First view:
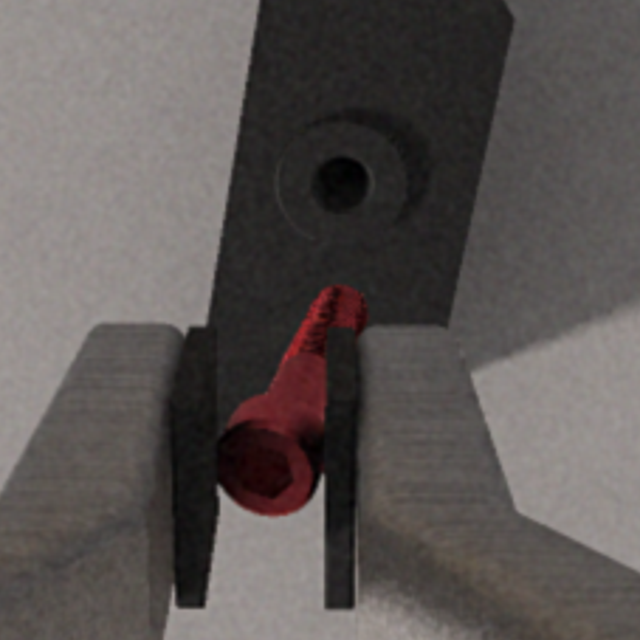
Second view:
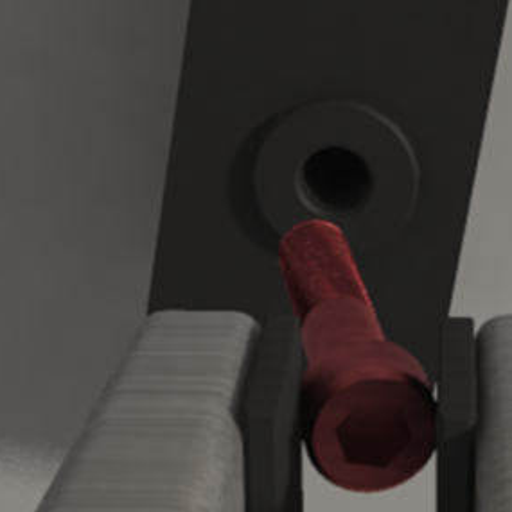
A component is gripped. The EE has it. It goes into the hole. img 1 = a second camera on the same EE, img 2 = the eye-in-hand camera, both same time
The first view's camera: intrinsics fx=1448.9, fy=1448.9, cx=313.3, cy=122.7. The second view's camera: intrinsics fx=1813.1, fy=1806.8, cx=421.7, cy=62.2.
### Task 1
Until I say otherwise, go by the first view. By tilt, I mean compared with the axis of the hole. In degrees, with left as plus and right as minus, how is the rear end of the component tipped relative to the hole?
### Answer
+12°
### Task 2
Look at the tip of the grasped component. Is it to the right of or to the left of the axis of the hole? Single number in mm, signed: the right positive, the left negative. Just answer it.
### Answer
0
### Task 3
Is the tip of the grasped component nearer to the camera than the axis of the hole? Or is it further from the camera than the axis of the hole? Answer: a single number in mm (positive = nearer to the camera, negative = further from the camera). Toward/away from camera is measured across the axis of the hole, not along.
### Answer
-4
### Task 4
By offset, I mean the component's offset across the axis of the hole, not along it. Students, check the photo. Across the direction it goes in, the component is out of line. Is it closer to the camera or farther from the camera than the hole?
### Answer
Farther
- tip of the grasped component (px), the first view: [341, 309]
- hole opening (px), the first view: [342, 184]
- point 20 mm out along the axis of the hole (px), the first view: [344, 244]
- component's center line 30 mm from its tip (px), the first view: [274, 450]
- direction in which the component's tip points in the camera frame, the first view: [0.21, -0.29, 0.93]
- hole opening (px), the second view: [334, 181]
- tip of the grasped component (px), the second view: [313, 251]
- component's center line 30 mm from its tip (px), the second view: [366, 410]
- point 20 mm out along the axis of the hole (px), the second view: [318, 256]
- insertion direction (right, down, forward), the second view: [0.03, -0.27, 0.96]
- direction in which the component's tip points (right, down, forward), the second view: [-0.18, -0.26, 0.95]
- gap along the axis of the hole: 29 mm
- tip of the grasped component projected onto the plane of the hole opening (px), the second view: [337, 144]
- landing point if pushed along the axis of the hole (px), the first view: [339, 214]
